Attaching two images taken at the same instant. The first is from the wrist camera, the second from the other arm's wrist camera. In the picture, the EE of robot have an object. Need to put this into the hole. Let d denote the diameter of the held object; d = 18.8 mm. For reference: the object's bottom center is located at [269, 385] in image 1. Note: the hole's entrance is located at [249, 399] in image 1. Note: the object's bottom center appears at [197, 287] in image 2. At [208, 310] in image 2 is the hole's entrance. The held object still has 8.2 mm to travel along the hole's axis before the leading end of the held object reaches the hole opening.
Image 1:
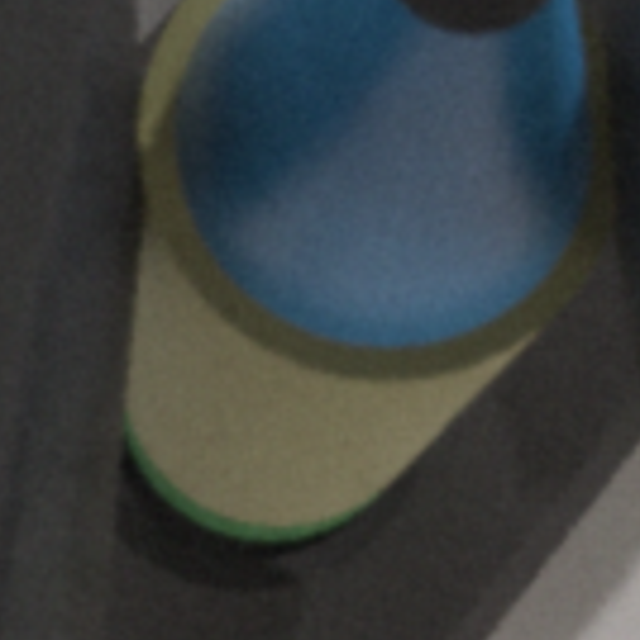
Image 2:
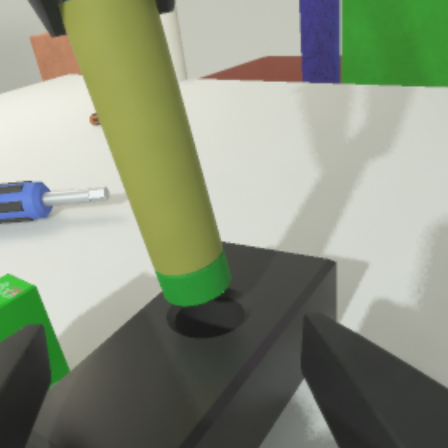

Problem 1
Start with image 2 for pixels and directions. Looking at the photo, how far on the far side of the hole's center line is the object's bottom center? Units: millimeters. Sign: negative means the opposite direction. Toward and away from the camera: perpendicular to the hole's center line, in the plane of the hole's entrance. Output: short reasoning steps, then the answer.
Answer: Bottom at [197, 287], hole at [208, 310]
Gap along the axis ≈ 8.2 mm
Pushed straight in, it lands at [202, 311]
Its miss has a component of 0.2 px away from the camera
Scale that way ≈ 2.06 px/mm
Offset = 0.2 / 2.06 = 0.1 mm
So: +0.1
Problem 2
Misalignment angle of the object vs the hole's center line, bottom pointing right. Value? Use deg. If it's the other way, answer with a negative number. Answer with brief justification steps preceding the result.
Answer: Bottom at [197, 287]
50 mm back along its center line: [138, 102]
If it were straight, that would be at [161, 95]
The difference has a component of 24.1 px left
At about 4.61 px/mm, that's 24.1 / 4.61 = 5.2 mm
Its tail end leans asin(5.2 / 50) = 6° that way, so its bottom points right
So: +6
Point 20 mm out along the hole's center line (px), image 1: [232, 356]
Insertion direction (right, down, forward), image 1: [0.01, 0.37, 0.93]
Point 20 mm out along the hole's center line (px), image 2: [197, 248]
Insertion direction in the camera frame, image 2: [0.18, 0.83, 0.53]
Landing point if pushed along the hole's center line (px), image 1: [275, 401]
